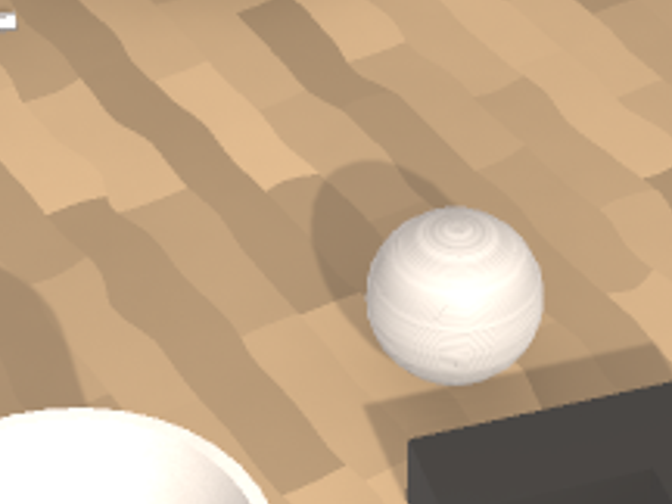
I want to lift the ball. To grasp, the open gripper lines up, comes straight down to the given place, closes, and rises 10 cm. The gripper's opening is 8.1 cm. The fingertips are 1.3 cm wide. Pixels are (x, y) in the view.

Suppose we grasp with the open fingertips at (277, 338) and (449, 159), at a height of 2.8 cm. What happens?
A finger catches its edge, and pushes it aside.
